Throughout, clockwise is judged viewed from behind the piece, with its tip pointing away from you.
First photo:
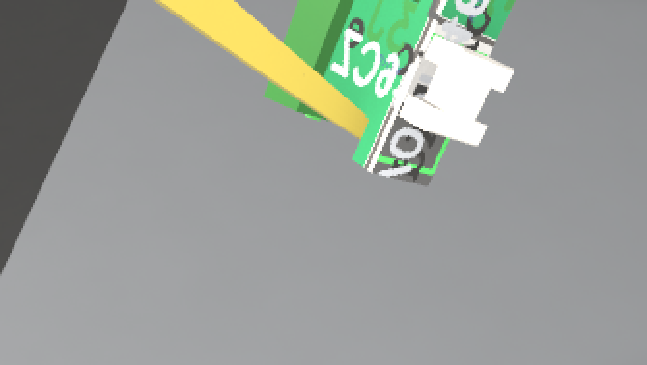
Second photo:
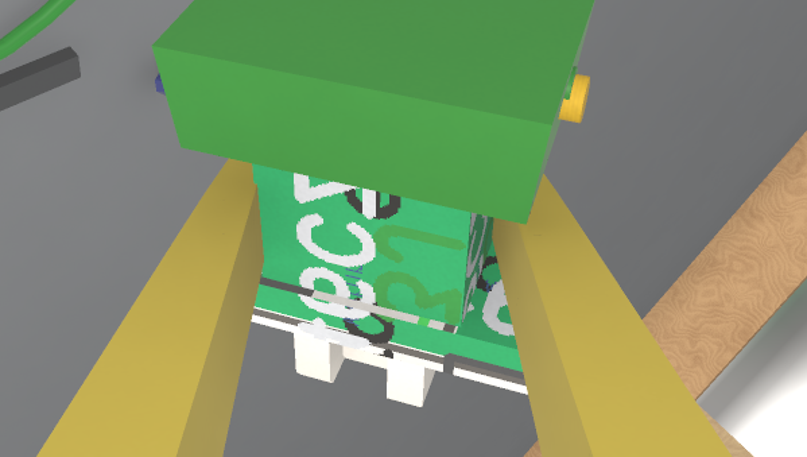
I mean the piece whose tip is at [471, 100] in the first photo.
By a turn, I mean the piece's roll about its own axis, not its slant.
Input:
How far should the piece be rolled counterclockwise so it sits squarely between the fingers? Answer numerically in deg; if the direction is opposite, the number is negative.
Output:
18
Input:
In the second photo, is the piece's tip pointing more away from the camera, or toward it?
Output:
Away
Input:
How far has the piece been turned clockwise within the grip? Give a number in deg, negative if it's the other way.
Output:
18
